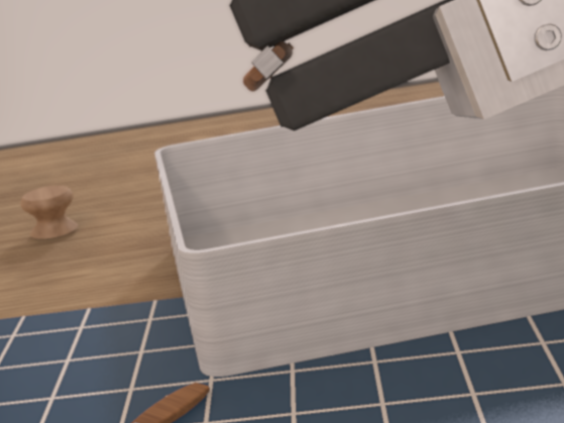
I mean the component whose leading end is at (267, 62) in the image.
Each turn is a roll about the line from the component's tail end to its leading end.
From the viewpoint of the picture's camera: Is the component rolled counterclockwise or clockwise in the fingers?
counterclockwise

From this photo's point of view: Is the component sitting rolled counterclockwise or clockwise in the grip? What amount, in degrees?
counterclockwise, 20 degrees

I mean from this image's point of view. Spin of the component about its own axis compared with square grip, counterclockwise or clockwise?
counterclockwise

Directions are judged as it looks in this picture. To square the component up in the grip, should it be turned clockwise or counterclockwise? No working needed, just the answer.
clockwise
